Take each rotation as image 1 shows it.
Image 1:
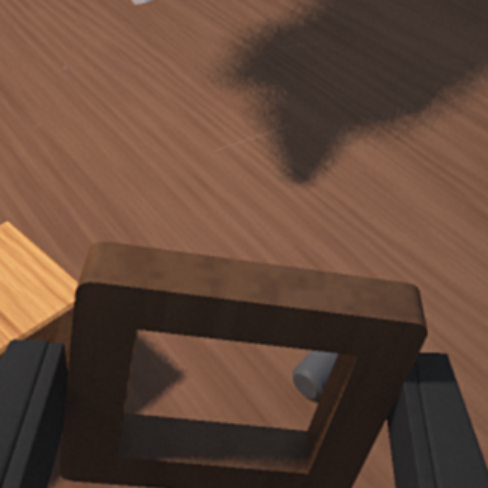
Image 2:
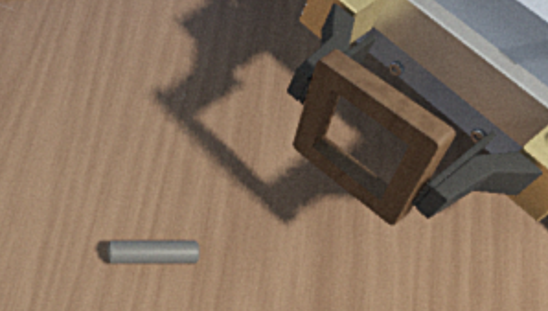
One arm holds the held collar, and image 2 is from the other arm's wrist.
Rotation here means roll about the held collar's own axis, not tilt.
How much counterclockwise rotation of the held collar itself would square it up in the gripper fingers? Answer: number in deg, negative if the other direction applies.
7.6
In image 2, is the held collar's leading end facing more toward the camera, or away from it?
toward
